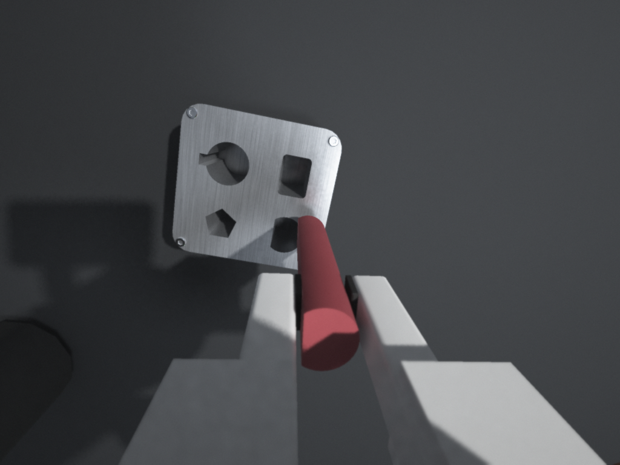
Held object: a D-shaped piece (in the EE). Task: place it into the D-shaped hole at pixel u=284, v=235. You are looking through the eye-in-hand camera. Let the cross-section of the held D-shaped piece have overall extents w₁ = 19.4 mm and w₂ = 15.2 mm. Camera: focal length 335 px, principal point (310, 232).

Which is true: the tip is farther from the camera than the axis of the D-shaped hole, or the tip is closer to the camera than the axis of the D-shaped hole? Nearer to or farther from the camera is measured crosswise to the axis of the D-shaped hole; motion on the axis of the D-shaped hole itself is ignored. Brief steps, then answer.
Tip at (307, 232), D-shaped hole at (284, 235)
Gap along the axis ≈ 16.6 mm
Pushed straight in, it lands at (306, 224)
Its miss has a component of 11.3 px closer to the camera
Scale that way ≈ 1.62 px/mm
Offset = 11.3 / 1.62 = 7.0 mm
=> closer

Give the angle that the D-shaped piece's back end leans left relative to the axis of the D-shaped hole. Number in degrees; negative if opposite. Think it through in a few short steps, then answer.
Tip at (307, 232)
50 mm back along its center line: (313, 269)
If it were straight, that would be at (310, 269)
The difference has a component of 2.2 px right
At about 2.5 px/mm, that's 2.2 / 2.5 = 0.9 mm
Its back end leans asin(0.9 / 50) = 1° that way, so its tip points left
=> -1

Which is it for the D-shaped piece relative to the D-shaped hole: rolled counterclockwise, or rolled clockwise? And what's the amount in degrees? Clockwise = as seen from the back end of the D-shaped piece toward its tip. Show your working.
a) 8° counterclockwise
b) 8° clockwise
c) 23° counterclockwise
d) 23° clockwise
Across its tip, its midline runs from (293, 232) to (321, 233)
Matched to the D-shaped hole, that would run from (293, 230) to (321, 235)
So it's rolled about 8° counterclockwise
=> a

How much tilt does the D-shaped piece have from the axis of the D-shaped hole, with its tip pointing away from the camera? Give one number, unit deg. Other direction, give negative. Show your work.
If it were straight, the D-shaped piece would be seen about 17° from end-on
It's seen about 17° from end-on
Its back end leans 17 - 17 = 0°
=> 0

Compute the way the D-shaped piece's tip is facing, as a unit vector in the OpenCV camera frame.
[-0.05, -0.29, 0.95]

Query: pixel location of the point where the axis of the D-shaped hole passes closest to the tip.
(282, 244)
